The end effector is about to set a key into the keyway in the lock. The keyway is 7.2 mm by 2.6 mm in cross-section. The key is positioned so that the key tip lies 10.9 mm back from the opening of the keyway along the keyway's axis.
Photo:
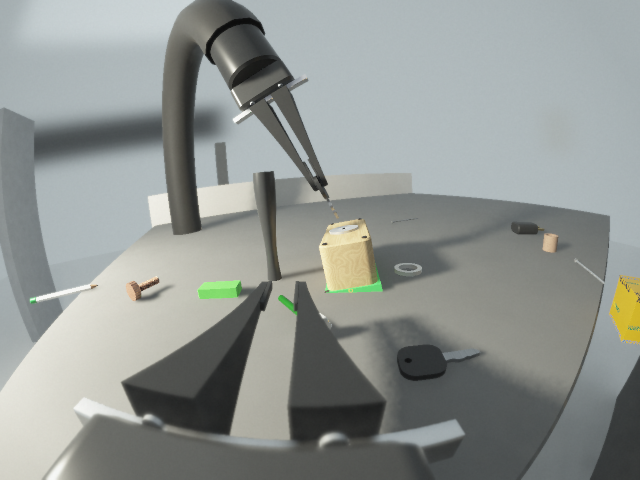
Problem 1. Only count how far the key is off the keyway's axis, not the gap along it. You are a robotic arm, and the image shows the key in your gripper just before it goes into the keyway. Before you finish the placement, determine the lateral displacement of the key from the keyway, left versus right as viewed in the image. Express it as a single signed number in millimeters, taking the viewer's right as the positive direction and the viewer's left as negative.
-3.6 mm
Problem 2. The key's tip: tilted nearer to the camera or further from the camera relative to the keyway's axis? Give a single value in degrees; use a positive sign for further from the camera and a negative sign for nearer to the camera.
-6
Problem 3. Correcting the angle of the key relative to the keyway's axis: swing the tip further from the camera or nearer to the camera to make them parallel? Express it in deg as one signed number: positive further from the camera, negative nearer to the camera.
6
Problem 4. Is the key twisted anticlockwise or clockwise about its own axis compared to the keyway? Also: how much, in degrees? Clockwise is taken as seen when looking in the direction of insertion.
Hard to tell from this view: somewhere between 28 deg clockwise and 37 deg anticlockwise. A closer look or another angle would help.
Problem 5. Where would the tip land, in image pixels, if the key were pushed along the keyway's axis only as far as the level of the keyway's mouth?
x=340, y=229
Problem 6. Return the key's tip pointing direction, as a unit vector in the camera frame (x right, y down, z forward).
[0.48, 0.88, 0.07]
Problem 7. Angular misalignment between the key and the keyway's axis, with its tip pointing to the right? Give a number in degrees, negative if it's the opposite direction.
17
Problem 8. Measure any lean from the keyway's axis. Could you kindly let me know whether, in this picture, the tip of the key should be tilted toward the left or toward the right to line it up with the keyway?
The tip should be tilted toward the left.
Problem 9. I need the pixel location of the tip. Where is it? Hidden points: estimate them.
x=338, y=218
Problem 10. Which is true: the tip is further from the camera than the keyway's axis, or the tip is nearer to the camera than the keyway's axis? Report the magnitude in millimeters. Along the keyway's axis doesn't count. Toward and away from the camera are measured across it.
Hard to tell from this view: probably between 13.0 mm nearer and 10.0 mm further. I'd look again from closer, or from another side.
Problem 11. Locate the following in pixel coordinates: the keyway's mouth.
x=343, y=228
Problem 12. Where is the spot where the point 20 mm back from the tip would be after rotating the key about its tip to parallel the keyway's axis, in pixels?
x=333, y=198
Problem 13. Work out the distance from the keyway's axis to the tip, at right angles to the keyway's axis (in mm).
3.6 mm
